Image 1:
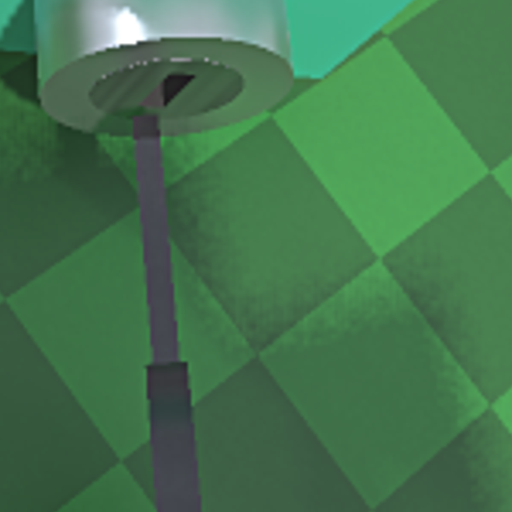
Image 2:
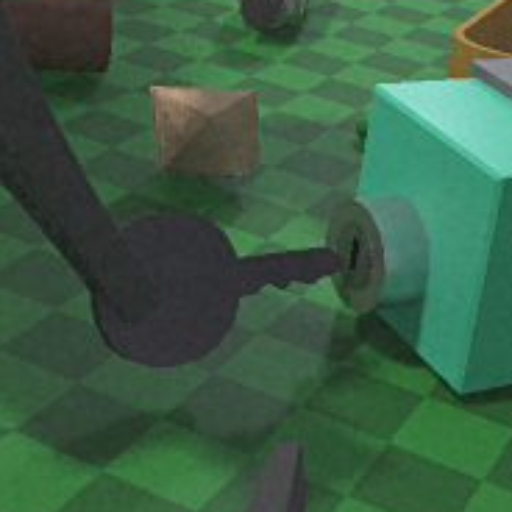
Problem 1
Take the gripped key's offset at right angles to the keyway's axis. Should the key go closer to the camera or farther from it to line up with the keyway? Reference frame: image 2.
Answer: Closer
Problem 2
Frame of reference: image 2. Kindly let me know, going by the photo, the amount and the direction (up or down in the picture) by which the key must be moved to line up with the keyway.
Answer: Up, 1 mm
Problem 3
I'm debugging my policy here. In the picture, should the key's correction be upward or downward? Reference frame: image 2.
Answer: Upward
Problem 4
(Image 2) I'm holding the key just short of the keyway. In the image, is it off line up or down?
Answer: down
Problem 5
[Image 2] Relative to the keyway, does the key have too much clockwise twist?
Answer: No.
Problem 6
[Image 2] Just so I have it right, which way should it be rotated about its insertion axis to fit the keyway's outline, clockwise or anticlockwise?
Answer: Clockwise
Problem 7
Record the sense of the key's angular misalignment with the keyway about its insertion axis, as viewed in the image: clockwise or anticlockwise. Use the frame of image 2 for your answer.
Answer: anticlockwise
